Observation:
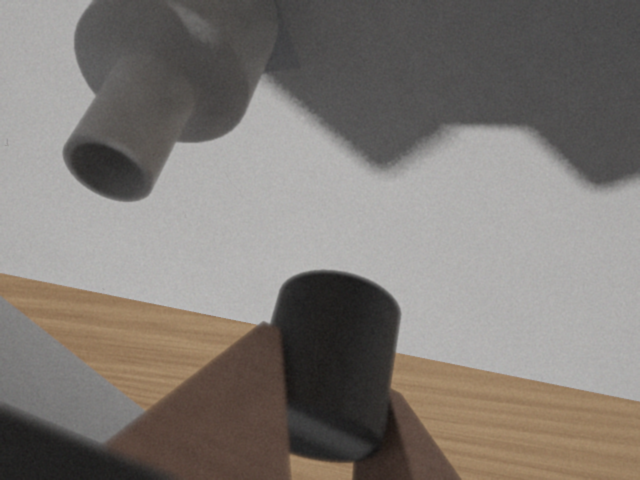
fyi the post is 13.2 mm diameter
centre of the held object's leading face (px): [339, 305]
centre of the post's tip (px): [107, 171]
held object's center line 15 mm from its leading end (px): [320, 392]
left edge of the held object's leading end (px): [281, 285]
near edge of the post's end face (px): [110, 140]
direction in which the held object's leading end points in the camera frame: [0.20, -0.78, 0.60]
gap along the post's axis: 1 mm
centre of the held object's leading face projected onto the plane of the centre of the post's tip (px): [341, 298]
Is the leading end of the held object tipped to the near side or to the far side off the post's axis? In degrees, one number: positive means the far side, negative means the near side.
0
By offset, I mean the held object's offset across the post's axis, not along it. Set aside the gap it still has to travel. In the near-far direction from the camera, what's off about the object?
It's too far from the camera.
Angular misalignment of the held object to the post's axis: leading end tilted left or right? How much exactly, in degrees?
left, 1 degree
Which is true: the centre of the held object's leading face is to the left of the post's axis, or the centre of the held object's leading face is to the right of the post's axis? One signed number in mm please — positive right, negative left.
39
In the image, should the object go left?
Yes
